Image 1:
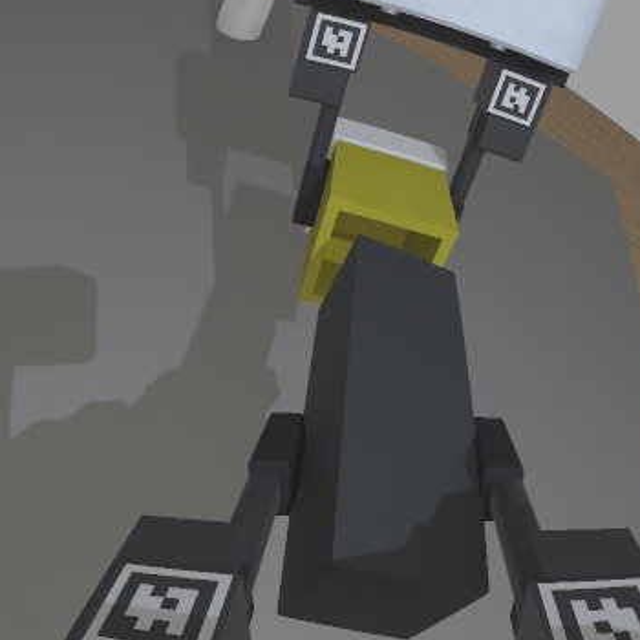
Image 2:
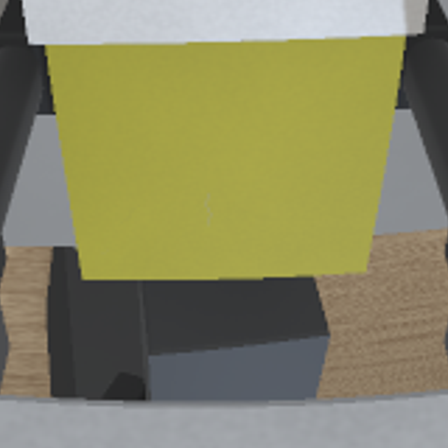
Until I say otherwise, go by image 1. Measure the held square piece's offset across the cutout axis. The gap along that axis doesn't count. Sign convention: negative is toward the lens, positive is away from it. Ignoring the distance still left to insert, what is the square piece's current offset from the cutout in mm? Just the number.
-5
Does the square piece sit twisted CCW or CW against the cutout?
It sits twisted 7° CW.
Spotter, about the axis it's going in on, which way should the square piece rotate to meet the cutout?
Counterclockwise
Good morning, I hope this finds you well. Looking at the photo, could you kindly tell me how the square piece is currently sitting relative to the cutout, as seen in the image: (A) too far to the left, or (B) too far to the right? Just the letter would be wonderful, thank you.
B
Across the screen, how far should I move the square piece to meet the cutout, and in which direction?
3 mm to the left
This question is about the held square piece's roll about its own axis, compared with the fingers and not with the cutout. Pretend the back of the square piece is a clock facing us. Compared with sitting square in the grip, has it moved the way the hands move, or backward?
It has moved the way the hands move, 25°.
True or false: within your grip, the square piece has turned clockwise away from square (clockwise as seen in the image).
True
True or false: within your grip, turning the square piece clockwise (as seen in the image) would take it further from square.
True
